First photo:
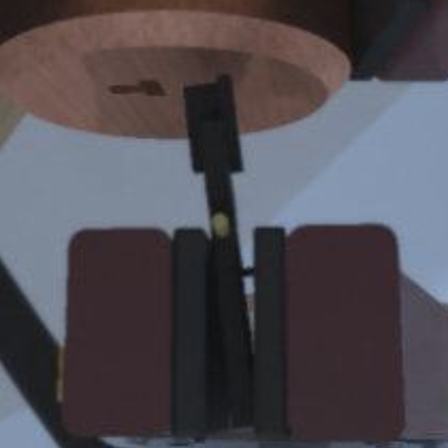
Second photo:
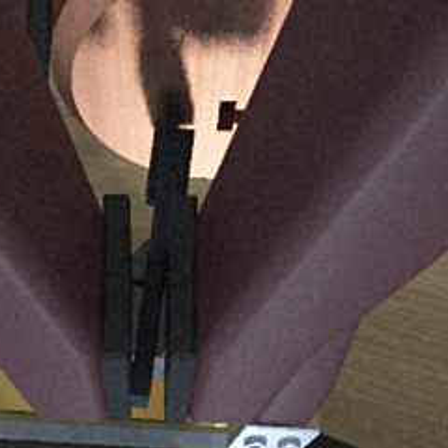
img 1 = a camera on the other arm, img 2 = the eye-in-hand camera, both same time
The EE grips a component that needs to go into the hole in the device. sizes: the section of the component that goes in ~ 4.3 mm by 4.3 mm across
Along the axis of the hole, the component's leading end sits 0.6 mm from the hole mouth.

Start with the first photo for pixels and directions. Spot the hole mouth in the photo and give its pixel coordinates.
(135, 88)
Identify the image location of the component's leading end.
(208, 87)
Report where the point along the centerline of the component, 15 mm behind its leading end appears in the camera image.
(227, 249)
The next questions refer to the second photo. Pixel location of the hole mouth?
(240, 116)
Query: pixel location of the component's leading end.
(175, 131)
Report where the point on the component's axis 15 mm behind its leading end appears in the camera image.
(157, 265)
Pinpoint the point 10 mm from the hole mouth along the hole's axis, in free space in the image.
(242, 202)
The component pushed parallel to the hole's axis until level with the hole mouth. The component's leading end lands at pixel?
(175, 125)
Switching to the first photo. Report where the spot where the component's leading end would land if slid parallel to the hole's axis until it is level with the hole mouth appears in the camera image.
(208, 80)
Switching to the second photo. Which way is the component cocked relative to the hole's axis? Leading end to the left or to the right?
right
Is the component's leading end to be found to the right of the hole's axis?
no
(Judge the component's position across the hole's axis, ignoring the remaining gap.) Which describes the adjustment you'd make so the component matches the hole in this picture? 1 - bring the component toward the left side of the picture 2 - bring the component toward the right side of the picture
2
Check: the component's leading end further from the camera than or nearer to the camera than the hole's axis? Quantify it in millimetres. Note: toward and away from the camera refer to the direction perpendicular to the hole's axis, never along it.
further, 1.1 mm
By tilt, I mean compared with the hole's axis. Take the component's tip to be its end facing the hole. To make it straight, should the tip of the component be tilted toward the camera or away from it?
The tip should be tilted 6° away from the camera.
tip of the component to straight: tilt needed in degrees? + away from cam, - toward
+6°
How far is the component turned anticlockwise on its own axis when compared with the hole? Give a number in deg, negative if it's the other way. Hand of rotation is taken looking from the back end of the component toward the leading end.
-1
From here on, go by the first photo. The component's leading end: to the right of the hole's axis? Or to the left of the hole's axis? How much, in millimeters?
right, 6.6 mm
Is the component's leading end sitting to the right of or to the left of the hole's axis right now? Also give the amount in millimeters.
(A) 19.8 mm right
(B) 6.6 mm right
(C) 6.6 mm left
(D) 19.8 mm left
B
